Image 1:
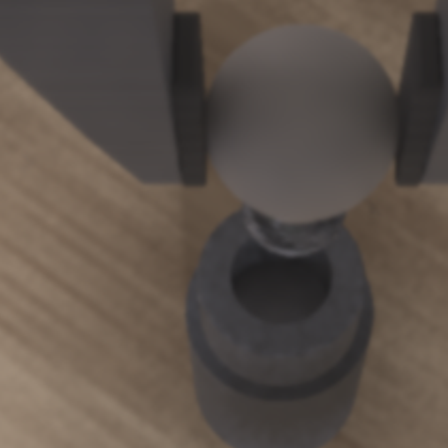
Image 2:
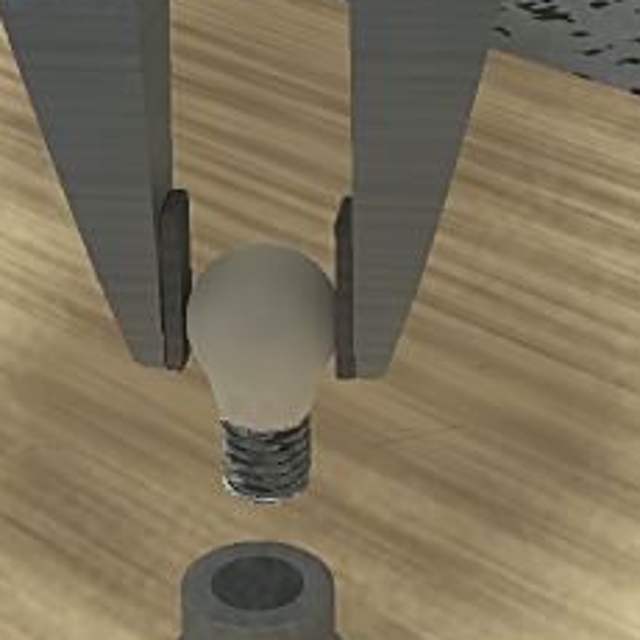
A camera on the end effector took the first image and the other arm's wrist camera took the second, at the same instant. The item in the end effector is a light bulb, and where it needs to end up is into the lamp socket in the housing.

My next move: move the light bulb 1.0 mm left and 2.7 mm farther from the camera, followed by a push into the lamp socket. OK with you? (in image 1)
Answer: Not yet. That move goes the wrong way. Swing the light bulb's tail end 2.1° farther from the camera, pivoting on its lower end. Shift the light bulb 1.0 mm left and 2.7 mm closer to the camera. Then push it straight in.

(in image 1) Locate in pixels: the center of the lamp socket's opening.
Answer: (281, 275)

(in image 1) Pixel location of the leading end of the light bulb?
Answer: (294, 209)

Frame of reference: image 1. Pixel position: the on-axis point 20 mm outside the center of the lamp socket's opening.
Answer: (284, 214)

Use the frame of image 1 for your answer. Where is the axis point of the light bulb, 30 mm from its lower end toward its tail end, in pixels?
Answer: (303, 100)

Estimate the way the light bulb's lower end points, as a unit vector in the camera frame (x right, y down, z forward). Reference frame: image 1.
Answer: [-0.01, 0.37, 0.93]

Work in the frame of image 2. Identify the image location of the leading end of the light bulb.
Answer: (266, 479)

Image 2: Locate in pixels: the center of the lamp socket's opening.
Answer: (257, 582)

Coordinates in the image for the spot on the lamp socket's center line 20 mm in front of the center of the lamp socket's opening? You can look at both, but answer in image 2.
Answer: (254, 457)

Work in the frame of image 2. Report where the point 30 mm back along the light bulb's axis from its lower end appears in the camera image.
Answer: (262, 282)

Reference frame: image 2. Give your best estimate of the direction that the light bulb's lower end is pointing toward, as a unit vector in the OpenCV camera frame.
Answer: [0.04, 0.82, 0.58]

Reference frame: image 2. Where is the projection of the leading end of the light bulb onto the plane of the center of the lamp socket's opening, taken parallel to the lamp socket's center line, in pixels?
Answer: (268, 572)

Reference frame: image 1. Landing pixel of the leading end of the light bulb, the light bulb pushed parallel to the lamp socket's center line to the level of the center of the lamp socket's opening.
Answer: (290, 255)

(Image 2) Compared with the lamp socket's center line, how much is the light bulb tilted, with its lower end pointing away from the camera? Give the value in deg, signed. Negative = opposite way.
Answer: +2.1

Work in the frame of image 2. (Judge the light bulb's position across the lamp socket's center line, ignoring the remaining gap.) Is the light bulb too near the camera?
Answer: No
